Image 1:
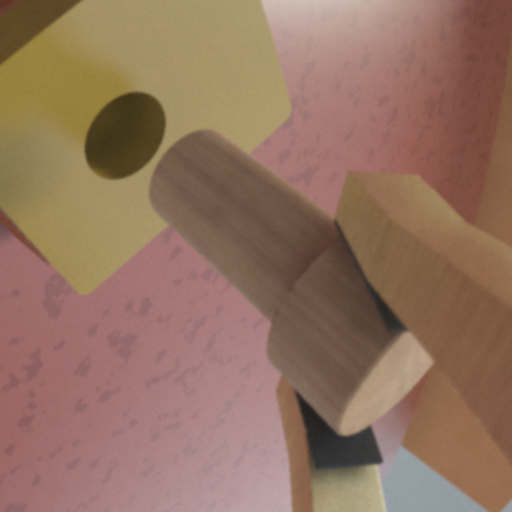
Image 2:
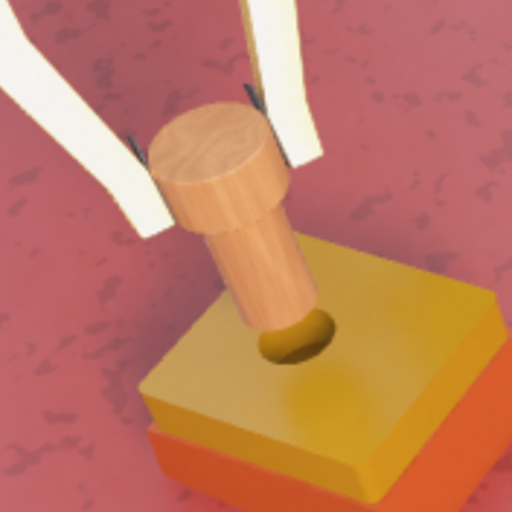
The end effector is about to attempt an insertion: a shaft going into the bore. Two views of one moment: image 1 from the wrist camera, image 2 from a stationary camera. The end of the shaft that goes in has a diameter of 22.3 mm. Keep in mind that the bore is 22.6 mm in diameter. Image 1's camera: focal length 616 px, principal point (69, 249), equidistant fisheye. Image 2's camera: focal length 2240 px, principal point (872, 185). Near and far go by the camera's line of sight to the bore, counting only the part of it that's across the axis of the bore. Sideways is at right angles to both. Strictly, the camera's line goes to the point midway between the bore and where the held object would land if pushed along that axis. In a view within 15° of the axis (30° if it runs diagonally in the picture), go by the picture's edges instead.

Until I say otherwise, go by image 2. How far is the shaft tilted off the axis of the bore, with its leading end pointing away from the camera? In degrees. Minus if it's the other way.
-1
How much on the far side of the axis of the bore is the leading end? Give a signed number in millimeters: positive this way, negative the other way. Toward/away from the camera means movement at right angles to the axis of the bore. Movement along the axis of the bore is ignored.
-4.6
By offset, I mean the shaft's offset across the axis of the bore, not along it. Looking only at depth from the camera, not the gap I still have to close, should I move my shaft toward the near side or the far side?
Toward the far side.
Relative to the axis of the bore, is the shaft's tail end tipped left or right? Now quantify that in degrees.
Left, 1°
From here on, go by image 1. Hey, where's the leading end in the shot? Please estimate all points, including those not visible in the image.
(191, 175)
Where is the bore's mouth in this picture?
(126, 136)
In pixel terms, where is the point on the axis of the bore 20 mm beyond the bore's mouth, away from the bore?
(179, 177)
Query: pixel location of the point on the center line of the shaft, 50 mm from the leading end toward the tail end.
(363, 322)
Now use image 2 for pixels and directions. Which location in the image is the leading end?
(279, 302)
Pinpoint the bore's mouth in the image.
(296, 336)
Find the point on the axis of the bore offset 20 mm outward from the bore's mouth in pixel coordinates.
(276, 288)
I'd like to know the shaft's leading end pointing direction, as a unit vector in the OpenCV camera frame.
[0.13, 0.73, 0.67]
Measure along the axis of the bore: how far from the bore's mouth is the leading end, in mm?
18.8 mm
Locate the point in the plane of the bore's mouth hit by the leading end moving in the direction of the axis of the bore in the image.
(298, 347)
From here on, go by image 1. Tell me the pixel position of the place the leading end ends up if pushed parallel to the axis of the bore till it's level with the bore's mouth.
(142, 138)
